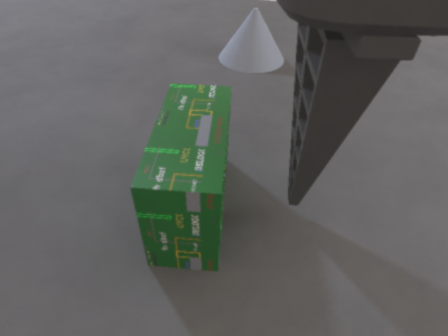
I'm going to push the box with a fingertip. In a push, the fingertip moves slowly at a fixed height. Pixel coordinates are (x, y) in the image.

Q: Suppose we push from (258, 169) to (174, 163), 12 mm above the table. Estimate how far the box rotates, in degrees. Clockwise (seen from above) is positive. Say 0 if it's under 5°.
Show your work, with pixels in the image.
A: In the image, it goes mostly left.
The center of mass is at (192, 169). Projected to the push's height, it's at (193, 191).
The push's line passes above the center of mass.
Pushing left, above the center of mass, turns it counterclockwise.
Answer: -42
